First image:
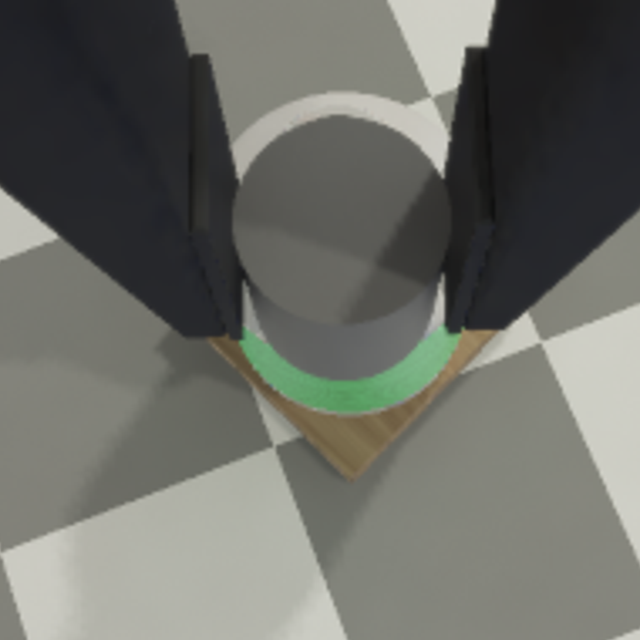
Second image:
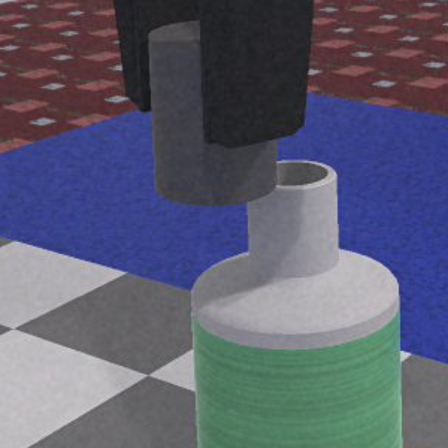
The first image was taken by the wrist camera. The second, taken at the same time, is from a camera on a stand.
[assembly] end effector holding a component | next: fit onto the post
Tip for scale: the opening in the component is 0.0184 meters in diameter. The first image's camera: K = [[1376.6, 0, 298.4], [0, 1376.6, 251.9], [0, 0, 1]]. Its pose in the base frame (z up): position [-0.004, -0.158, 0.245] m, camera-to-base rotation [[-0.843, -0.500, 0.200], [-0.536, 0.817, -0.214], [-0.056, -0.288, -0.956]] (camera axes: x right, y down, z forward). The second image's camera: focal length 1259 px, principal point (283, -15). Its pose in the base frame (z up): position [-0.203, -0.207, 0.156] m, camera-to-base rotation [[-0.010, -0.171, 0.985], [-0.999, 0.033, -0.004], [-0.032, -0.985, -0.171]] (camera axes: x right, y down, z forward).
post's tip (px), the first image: (337, 166)
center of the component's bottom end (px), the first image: (343, 291)
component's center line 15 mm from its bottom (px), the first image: (342, 257)
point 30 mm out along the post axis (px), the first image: (329, 70)
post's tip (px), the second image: (291, 173)
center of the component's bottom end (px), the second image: (216, 185)
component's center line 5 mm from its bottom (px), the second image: (215, 159)
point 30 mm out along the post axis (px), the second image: (286, 23)
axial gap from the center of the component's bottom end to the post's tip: 1.5 mm
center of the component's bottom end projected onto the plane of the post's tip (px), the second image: (216, 192)
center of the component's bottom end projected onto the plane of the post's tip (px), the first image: (343, 294)
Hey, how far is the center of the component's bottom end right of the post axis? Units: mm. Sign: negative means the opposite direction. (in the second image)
-14.4
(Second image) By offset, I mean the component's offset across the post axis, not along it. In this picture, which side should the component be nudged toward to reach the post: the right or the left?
It should be nudged toward the right.
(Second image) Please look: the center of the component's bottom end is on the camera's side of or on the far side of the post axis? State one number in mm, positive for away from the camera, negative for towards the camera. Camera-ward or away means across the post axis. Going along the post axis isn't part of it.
-9.4
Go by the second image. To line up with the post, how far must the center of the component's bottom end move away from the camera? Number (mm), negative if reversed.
+9.4
